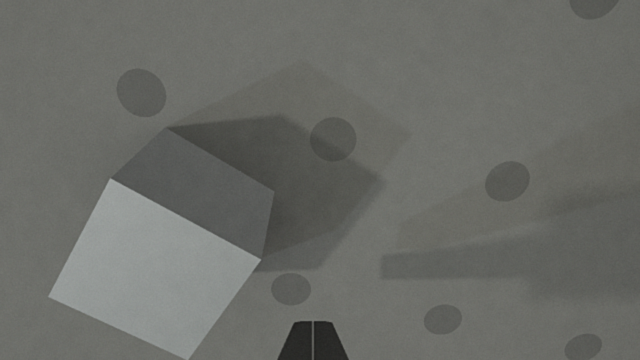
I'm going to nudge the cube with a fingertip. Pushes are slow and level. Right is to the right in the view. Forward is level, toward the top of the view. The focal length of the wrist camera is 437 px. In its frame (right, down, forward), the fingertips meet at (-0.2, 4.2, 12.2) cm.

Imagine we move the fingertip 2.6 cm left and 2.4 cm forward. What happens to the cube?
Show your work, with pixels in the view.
The push goes from (313, 331) to (210, 259).
In the view, it goes mostly left.
The center of mass is at (175, 237). Projected to the push's height, it's at (164, 257).
The push's line passes above the center of mass.
Pushing left, above the center of mass, turns it counterclockwise.
Answer: It slides, and turns counterclockwise by about 15° (seen from above).
